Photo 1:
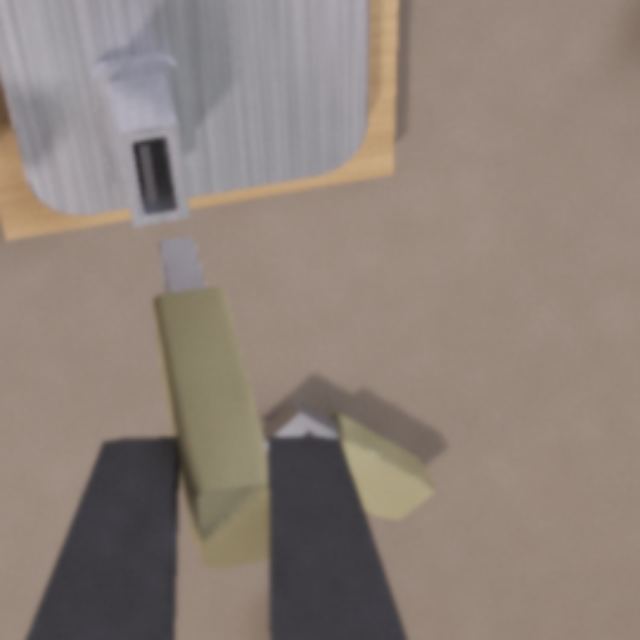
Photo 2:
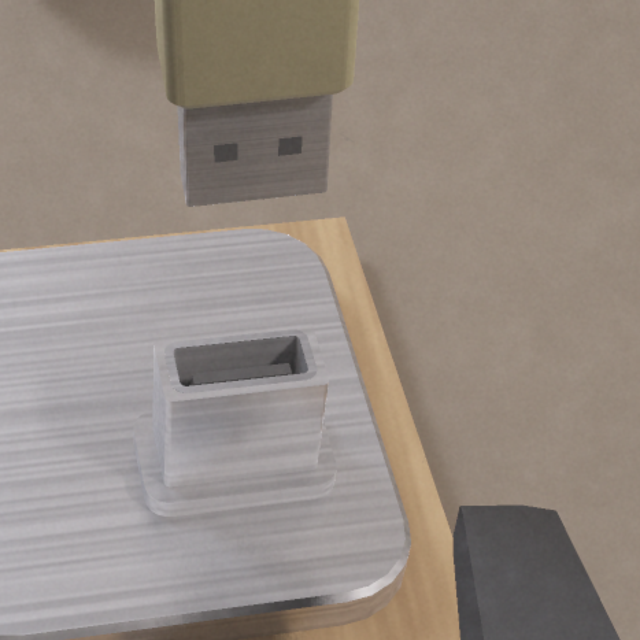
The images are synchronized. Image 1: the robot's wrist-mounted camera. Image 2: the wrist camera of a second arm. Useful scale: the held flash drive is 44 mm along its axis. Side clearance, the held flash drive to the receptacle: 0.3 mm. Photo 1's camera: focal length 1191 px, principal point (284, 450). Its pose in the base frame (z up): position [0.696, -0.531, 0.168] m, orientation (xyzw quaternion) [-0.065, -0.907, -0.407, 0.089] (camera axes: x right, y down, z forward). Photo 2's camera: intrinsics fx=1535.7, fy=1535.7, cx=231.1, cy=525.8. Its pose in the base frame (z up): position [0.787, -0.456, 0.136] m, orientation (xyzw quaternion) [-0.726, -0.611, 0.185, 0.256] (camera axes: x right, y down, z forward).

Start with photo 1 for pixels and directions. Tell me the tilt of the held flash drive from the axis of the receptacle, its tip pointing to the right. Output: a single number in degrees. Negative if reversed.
+1

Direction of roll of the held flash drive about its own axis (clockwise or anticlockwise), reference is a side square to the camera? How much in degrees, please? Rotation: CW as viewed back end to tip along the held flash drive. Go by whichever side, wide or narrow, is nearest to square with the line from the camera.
Clockwise, 6°

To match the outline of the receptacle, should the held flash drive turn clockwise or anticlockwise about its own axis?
Anticlockwise

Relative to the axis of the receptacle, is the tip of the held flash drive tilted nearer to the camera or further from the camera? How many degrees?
Further, 3°

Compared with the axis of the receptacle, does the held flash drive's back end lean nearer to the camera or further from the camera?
Nearer

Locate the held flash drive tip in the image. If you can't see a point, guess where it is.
(179, 276)

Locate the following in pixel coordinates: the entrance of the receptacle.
(155, 176)

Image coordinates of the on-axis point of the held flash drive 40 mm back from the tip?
(229, 501)

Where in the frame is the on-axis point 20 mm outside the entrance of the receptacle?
(177, 265)

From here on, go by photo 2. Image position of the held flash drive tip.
(253, 183)

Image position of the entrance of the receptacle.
(240, 360)

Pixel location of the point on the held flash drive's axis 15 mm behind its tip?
(254, 36)

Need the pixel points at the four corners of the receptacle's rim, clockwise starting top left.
(172, 348), (298, 335), (309, 373), (180, 387)

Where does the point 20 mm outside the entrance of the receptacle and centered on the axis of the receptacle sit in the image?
(251, 202)

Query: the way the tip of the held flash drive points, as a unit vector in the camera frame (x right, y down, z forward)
[0.01, 0.57, 0.82]

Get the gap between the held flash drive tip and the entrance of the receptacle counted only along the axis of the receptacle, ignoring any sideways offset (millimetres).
22.1 mm

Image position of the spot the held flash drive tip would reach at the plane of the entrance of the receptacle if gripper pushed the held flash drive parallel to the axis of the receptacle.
(240, 361)

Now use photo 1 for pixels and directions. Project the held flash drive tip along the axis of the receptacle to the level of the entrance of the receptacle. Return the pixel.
(154, 176)

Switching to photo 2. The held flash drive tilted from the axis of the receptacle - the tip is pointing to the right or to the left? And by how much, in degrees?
Right, 3°

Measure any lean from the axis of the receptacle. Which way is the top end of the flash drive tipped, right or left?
It's tipped left.
